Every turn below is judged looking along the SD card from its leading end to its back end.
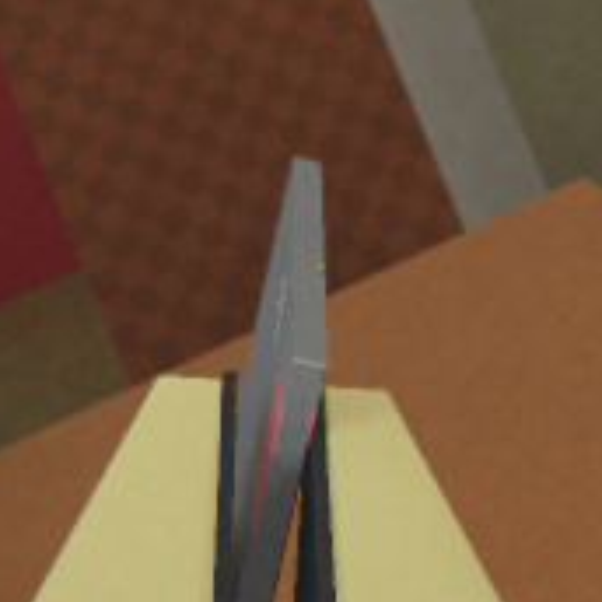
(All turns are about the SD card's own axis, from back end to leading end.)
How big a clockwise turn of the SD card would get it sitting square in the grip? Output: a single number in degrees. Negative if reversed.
9
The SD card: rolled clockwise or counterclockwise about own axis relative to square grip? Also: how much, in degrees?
counterclockwise, 9°
